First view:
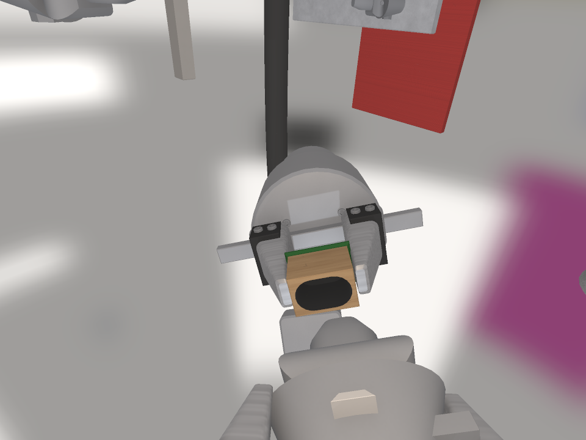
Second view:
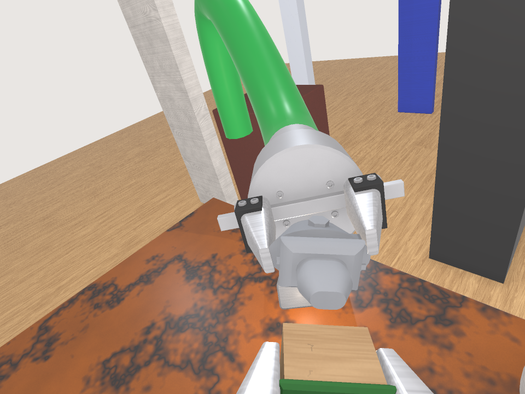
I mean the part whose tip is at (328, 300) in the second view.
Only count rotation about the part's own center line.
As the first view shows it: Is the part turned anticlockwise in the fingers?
yes
